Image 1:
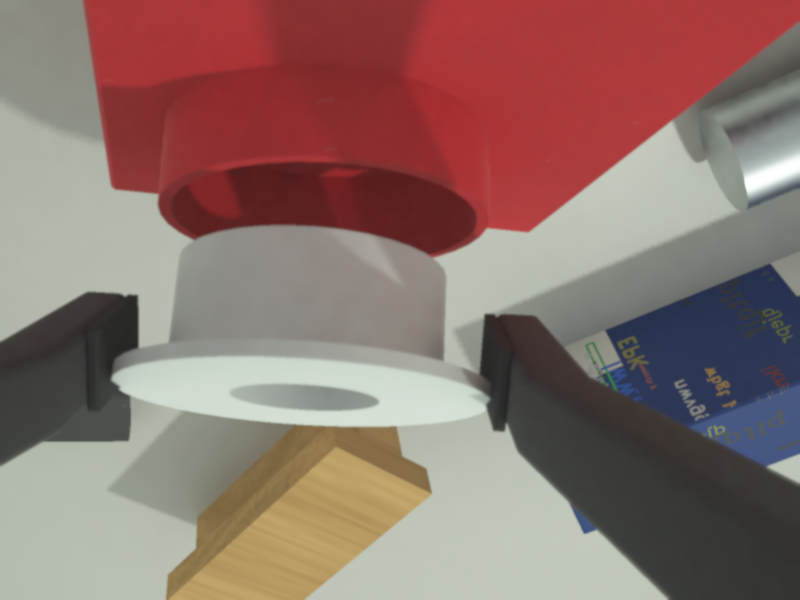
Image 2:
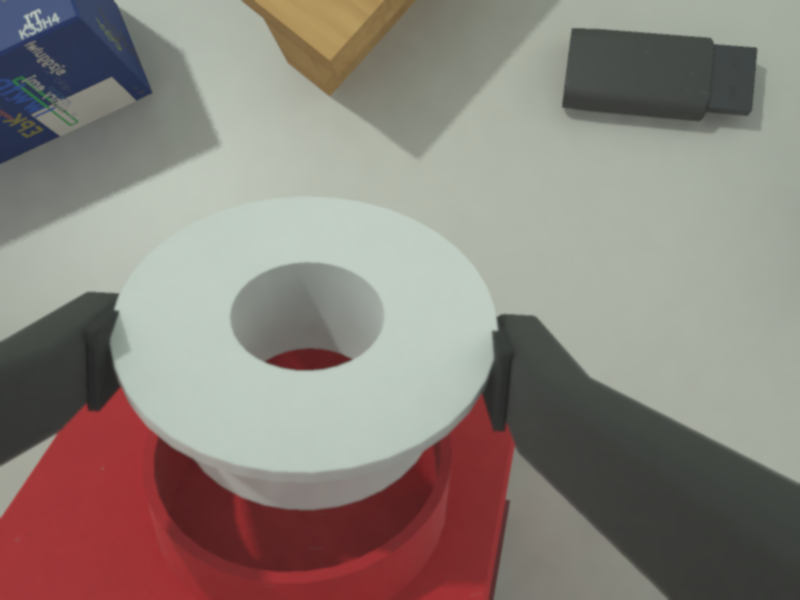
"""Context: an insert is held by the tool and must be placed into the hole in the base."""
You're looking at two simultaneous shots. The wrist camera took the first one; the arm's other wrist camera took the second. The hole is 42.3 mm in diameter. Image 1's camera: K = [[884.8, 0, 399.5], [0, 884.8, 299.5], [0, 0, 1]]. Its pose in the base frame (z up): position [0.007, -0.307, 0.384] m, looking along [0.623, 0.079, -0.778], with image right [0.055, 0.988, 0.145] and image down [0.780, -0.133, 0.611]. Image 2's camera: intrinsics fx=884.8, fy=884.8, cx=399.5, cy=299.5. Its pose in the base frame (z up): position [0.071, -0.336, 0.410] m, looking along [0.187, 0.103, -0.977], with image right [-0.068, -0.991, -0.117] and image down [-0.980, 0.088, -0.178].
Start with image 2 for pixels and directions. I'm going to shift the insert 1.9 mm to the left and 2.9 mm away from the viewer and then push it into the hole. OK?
No. That move goes the wrong way. Tilt the insert's rear end 2° away from the viewer, pivoting on its leading end. Move the insert 1.9 mm to the left and 2.9 mm toward the viewer. Then slide it straight in.
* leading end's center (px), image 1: (314, 273)
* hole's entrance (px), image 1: (325, 221)
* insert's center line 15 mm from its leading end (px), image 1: (306, 378)
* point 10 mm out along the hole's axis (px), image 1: (323, 290)
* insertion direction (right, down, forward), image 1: [0.02, -0.97, 0.24]
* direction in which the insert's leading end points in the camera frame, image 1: [0.04, -0.96, 0.28]
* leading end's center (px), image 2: (309, 399)
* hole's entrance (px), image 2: (299, 444)
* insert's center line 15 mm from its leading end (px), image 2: (308, 328)
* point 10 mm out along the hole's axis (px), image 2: (296, 399)
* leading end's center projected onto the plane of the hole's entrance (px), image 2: (311, 429)
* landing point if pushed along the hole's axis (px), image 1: (316, 228)

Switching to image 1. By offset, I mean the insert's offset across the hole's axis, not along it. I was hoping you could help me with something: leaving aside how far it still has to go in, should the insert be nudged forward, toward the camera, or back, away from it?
forward

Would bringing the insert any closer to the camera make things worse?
No
